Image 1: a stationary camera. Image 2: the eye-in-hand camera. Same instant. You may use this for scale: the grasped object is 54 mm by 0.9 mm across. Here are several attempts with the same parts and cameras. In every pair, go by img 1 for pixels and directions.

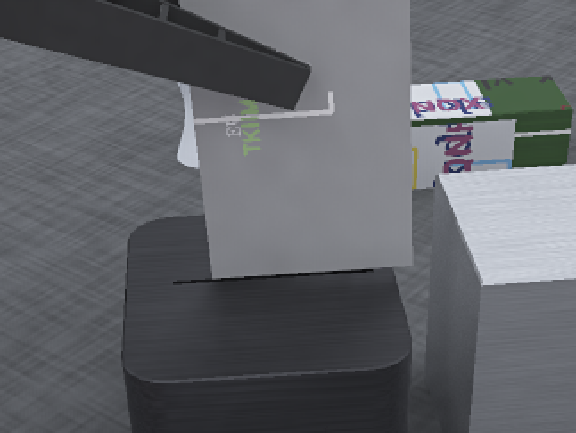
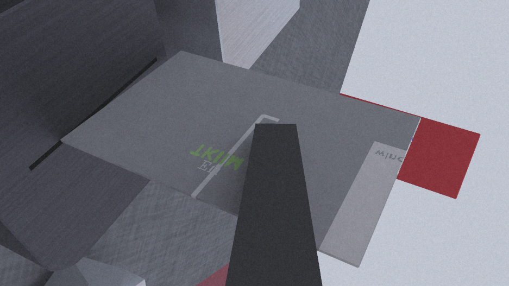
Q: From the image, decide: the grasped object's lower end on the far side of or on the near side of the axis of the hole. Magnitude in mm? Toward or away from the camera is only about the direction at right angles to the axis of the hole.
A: Near side, 0.3 mm
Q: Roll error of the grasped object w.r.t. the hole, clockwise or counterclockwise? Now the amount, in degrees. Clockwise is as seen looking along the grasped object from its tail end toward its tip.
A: Clockwise, 3 deg
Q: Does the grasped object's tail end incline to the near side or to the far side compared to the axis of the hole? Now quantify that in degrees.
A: Far side, 3 deg
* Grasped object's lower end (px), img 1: x=312, y=271
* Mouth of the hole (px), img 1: x=273, y=276
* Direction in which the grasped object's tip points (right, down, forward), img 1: [0.07, 0.80, 0.59]
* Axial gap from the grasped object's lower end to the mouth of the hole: 1.3 mm

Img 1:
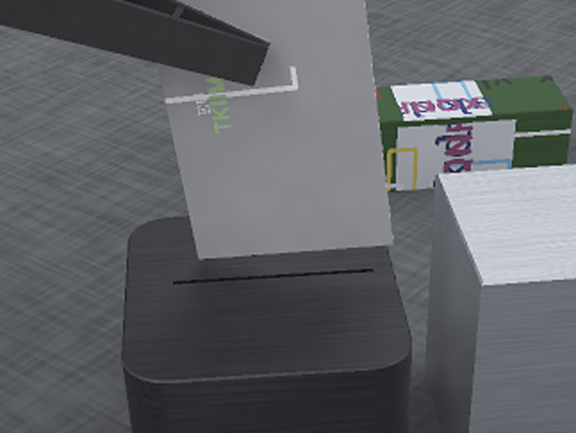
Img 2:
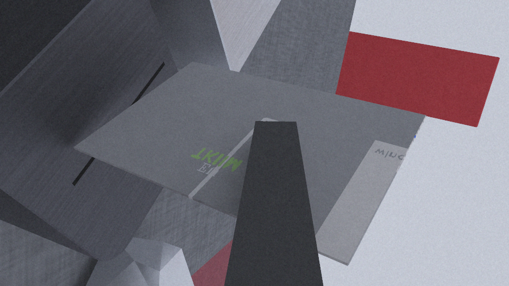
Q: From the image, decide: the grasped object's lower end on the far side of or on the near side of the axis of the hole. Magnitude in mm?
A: Far side, 4.3 mm
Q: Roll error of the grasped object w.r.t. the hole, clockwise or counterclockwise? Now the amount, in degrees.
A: Clockwise, 13 deg
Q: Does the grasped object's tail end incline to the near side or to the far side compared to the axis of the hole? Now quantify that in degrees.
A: Far side, 7 deg
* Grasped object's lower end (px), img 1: x=294, y=252
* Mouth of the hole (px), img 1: x=273, y=276
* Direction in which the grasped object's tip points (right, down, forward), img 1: [0.15, 0.84, 0.53]
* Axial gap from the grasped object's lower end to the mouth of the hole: 4.8 mm

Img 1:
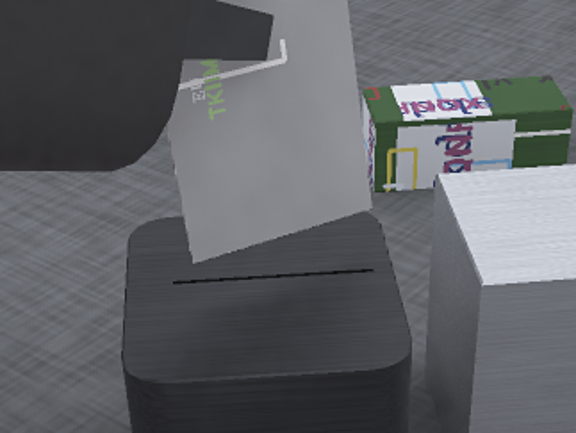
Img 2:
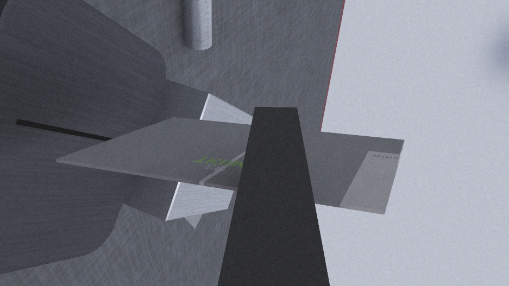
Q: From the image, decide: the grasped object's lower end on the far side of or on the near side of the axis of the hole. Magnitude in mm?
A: Far side, 4.1 mm
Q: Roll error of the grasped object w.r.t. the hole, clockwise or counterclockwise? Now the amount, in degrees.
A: Counterclockwise, 23 deg
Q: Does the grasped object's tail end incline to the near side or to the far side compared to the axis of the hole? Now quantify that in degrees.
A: Far side, 11 deg
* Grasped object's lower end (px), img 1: x=284, y=235
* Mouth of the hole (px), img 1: x=273, y=276
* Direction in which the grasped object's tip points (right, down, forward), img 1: [0.15, 0.87, 0.46]
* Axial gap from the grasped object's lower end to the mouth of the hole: 10.2 mm

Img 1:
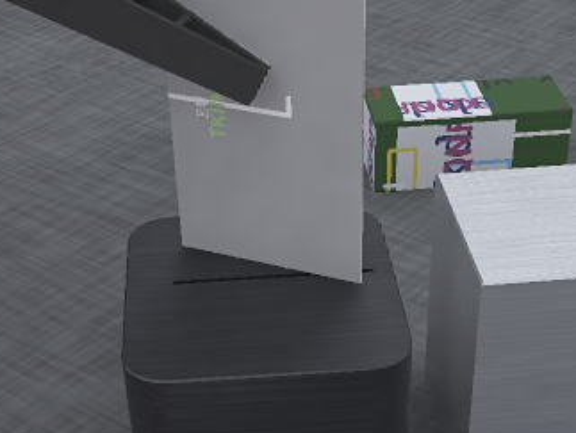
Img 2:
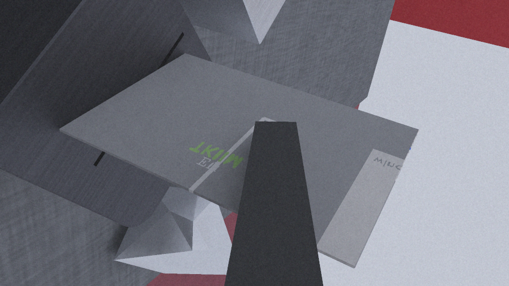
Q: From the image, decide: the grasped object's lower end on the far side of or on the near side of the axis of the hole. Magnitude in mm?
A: Far side, 6.4 mm
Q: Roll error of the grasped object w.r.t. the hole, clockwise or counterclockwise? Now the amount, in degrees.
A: Clockwise, 29 deg
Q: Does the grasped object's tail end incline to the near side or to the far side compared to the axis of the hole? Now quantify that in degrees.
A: 0 deg
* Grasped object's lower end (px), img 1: x=269, y=263
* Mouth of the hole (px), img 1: x=273, y=276
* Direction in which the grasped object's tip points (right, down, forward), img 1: [0.03, 0.78, 0.63]
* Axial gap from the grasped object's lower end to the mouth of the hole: 0.1 mm

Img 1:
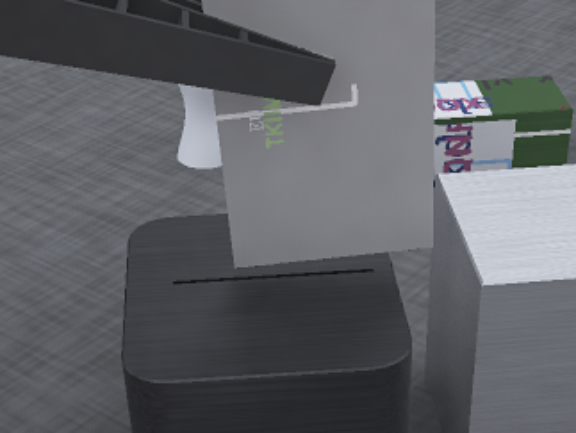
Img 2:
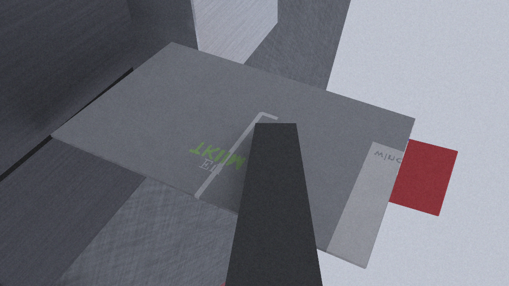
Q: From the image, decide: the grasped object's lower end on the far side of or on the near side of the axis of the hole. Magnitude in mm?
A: Far side, 3.5 mm
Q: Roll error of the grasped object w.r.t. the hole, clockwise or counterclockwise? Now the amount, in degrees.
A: 0 deg
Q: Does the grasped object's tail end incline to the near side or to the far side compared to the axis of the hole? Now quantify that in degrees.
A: Near side, 3 deg
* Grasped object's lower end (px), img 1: x=333, y=257
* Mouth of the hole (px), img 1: x=273, y=276
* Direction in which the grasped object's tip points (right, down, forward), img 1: [0.07, 0.74, 0.67]
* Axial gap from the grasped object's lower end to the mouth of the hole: 3.5 mm

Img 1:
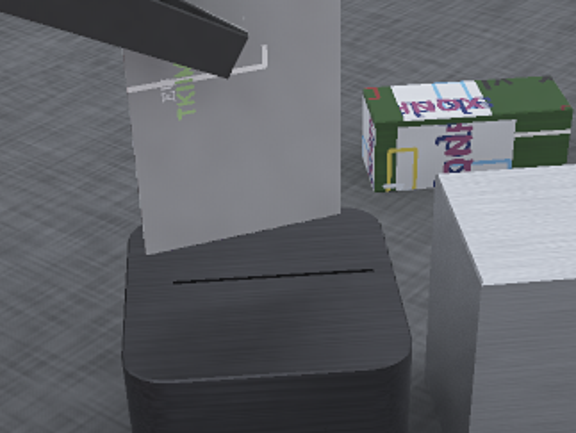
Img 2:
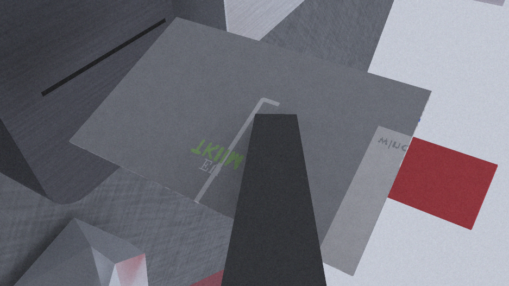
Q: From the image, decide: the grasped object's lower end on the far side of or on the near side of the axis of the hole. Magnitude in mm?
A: Near side, 0.3 mm
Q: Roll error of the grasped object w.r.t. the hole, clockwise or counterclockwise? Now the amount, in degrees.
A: Counterclockwise, 17 deg
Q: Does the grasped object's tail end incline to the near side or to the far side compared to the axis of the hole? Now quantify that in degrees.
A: 0 deg
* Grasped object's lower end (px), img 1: x=245, y=233
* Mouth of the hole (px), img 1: x=273, y=276
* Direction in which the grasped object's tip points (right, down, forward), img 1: [0.03, 0.78, 0.63]
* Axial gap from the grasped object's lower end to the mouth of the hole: 13.7 mm
